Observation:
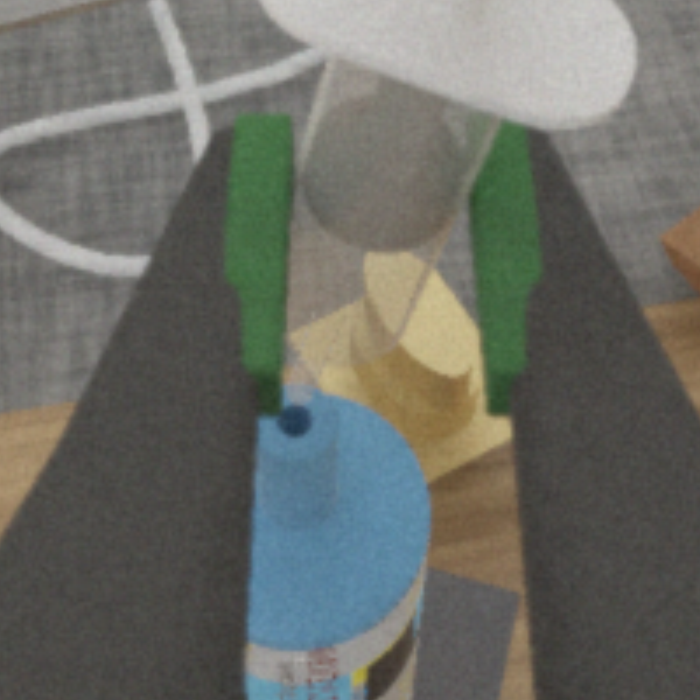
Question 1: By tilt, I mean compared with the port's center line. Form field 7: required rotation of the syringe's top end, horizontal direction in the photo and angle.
Left, 12°
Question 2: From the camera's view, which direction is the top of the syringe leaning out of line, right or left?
Right
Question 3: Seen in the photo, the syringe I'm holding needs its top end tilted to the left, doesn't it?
Yes
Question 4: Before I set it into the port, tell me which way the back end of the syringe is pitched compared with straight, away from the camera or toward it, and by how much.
Toward the camera by 2°
